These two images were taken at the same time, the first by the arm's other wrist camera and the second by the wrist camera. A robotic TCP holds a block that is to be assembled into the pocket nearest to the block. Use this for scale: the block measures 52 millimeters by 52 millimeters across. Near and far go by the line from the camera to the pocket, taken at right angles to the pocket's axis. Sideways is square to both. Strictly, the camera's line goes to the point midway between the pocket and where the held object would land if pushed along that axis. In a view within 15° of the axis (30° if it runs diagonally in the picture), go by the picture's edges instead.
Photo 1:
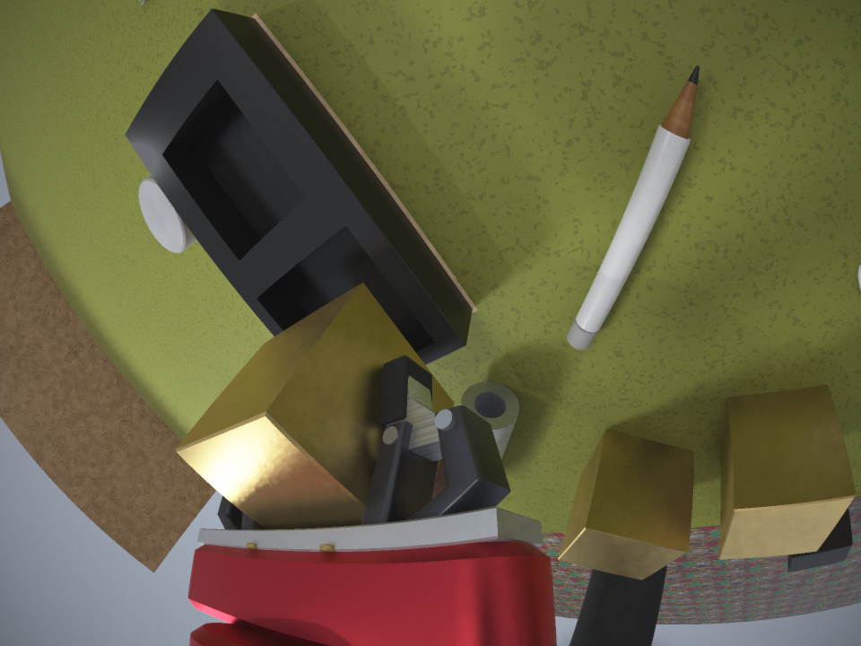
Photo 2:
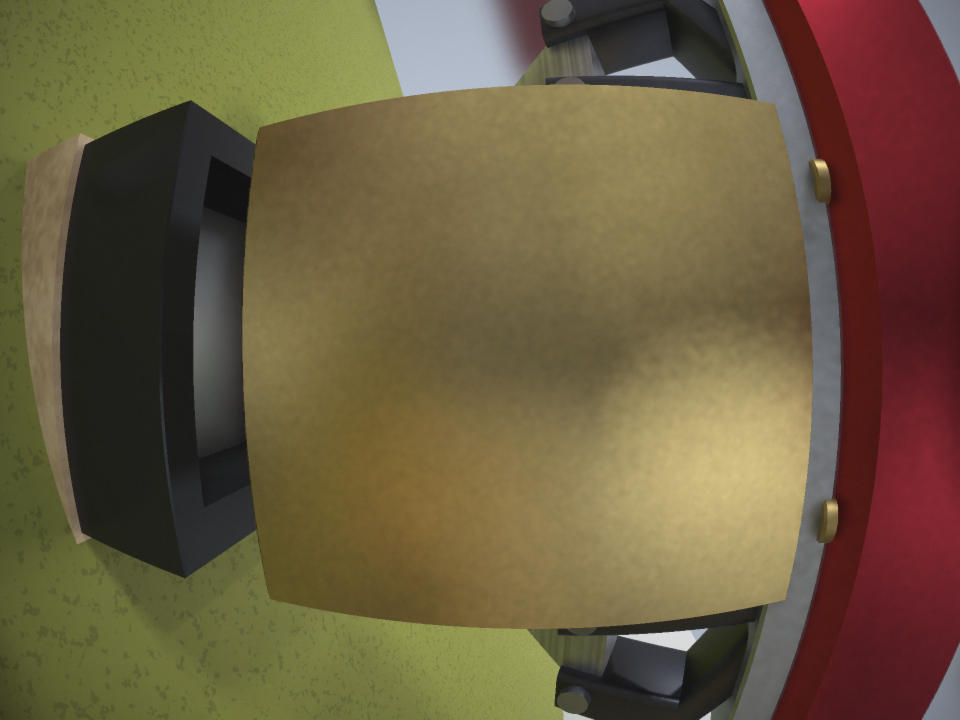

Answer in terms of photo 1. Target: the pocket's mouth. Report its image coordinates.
(339, 319)

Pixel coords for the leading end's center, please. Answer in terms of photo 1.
(354, 371)

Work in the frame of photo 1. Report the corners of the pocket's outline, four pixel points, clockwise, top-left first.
(256, 298), (345, 225), (435, 342), (337, 391)

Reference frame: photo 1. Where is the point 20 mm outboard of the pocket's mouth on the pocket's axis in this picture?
(319, 347)

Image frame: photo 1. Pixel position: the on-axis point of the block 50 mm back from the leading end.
(292, 483)

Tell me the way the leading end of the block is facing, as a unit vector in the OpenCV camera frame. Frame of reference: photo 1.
[0.21, -0.53, 0.82]

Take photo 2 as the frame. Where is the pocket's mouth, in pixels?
(284, 332)

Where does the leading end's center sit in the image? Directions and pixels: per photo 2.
(341, 361)

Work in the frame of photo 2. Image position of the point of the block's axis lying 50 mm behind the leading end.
(673, 354)

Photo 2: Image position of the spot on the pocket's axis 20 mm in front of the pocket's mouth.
(376, 333)

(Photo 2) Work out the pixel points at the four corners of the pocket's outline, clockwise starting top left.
(211, 155), (343, 231), (338, 438), (204, 507)

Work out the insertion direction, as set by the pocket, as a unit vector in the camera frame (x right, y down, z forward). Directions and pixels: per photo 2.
[-0.99, -0.03, 0.10]

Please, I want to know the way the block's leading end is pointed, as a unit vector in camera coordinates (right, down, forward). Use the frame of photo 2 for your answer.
[-0.99, 0.02, 0.11]

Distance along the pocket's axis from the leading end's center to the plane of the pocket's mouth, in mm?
19.4 mm

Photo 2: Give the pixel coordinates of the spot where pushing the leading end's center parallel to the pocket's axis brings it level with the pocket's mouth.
(241, 358)

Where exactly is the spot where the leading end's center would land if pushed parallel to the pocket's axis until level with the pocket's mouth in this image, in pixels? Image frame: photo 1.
(370, 342)

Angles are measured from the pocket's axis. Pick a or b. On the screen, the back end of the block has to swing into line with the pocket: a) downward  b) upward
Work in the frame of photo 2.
a

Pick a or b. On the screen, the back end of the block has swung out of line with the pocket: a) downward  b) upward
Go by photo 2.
b

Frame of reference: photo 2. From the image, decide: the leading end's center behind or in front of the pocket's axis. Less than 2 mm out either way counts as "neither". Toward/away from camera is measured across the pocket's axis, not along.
In front

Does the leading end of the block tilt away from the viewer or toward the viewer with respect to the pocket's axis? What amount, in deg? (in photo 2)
Away, 0.6°

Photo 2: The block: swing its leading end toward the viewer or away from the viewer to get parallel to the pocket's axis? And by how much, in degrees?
Toward, 0.6°

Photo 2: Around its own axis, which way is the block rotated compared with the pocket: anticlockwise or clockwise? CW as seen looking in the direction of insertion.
Clockwise

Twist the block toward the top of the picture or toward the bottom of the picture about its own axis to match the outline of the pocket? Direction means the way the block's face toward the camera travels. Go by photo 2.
Down

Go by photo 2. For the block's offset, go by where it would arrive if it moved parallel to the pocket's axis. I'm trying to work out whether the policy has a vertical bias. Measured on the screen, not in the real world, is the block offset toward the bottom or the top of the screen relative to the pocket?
Bottom

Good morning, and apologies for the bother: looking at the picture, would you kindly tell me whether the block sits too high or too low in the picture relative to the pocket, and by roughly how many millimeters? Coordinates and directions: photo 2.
Too low, by 4.8 mm
